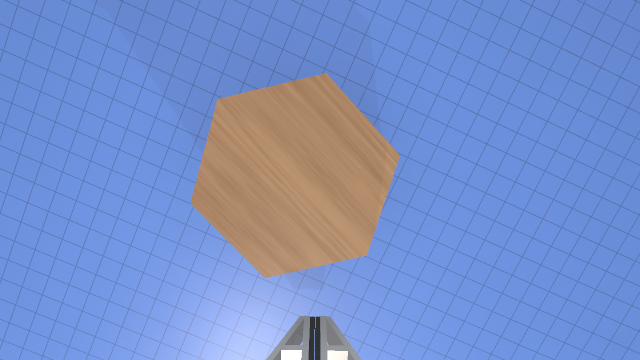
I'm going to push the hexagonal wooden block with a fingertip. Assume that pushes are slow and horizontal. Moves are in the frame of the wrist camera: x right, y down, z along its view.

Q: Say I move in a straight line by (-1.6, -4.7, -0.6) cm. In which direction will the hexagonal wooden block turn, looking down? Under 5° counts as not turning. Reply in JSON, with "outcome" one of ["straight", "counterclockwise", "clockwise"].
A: {"outcome": "clockwise"}

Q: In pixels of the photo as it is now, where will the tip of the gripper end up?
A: (273, 213)

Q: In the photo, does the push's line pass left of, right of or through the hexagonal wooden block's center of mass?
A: Left of it
